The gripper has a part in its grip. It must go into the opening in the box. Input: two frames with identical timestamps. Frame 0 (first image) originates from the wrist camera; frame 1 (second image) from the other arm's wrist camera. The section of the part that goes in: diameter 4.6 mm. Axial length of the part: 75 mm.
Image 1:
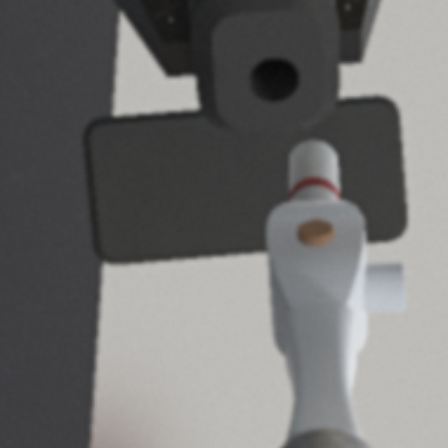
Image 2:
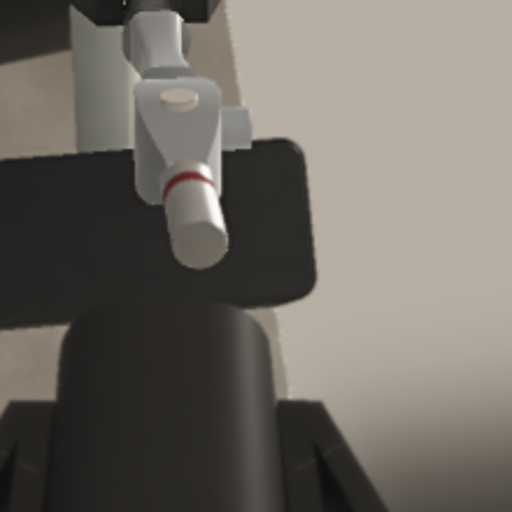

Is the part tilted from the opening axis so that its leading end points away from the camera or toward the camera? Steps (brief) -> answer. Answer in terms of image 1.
Leading end at [312, 161]
30 mm back along its center line: [319, 337]
If it were straight, that would be at [351, 368]
The difference has a component of 34.1 px toward the camera
At about 9.75 px/mm, that's 34.1 / 9.75 = 3.5 mm
Its tail end leans asin(3.5 / 30) = 7° that way, so its leading end points away from the camera
Answer: Away
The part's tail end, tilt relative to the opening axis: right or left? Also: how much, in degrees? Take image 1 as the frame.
4 degrees left
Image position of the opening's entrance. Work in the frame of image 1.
[274, 79]
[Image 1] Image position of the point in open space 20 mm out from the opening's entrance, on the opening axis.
[292, 189]
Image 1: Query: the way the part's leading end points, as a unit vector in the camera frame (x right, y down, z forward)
[-0.03, -0.54, 0.84]
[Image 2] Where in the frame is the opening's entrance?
[172, 366]
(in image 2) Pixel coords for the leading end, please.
[200, 245]
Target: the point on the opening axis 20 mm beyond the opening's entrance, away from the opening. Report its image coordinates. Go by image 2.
[171, 215]
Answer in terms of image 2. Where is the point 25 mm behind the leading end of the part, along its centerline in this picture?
[173, 122]
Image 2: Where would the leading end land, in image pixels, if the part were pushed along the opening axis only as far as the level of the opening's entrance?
[204, 368]
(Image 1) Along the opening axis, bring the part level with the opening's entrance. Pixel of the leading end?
[297, 76]
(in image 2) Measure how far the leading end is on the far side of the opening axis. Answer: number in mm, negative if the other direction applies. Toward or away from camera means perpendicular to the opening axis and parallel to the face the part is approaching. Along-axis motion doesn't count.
0.3
